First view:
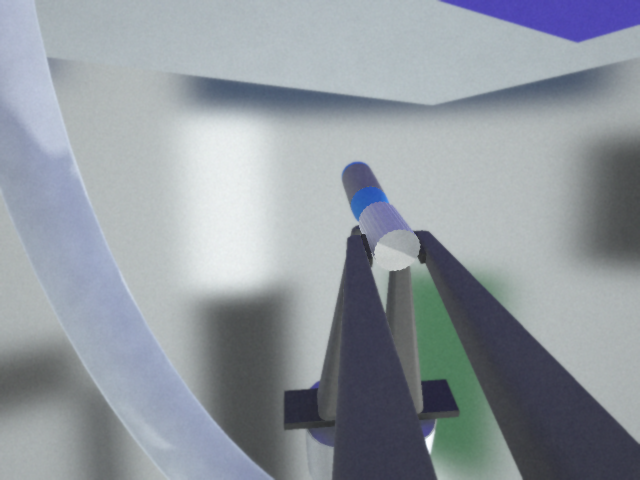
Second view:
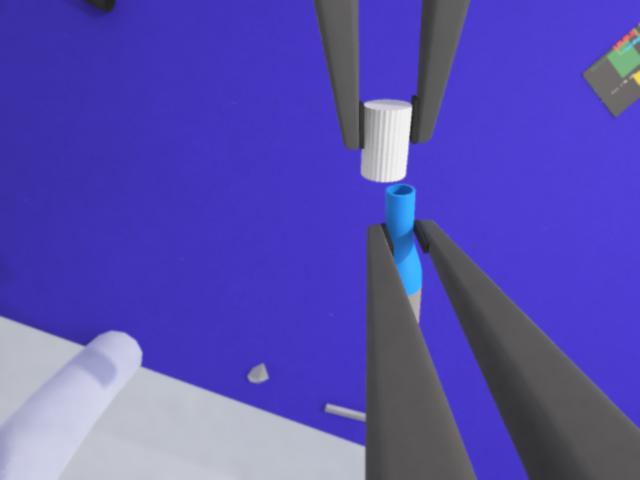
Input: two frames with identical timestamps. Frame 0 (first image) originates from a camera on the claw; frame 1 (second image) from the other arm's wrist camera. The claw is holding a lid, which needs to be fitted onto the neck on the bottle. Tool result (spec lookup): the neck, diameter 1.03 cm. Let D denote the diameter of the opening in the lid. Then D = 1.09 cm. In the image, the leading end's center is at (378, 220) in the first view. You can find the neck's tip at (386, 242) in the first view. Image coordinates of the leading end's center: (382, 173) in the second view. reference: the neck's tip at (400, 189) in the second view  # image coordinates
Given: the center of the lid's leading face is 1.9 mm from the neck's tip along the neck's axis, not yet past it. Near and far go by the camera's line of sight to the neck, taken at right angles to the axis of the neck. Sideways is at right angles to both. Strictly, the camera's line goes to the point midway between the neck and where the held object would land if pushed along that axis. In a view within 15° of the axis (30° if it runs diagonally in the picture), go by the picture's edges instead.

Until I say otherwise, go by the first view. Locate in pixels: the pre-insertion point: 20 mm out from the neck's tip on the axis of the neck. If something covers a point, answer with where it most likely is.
(397, 268)
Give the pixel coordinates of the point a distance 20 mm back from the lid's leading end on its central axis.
(393, 244)
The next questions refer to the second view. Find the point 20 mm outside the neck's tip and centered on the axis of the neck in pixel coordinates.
(402, 133)
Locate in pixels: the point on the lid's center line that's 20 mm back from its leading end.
(386, 119)
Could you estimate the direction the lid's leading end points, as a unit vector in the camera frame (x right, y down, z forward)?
[0.01, 0.85, 0.52]
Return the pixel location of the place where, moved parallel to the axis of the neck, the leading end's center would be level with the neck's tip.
(382, 178)
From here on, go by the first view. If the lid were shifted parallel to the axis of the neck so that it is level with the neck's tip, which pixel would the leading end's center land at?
(377, 218)
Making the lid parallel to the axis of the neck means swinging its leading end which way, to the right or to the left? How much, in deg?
Right, 3.5°
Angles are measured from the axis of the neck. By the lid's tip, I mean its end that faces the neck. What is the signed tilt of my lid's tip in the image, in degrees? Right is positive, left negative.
-3.5°
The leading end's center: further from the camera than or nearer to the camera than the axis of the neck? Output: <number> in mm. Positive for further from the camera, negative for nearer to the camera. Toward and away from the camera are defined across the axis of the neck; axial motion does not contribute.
-12
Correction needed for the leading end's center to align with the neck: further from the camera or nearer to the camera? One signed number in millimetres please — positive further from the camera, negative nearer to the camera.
12
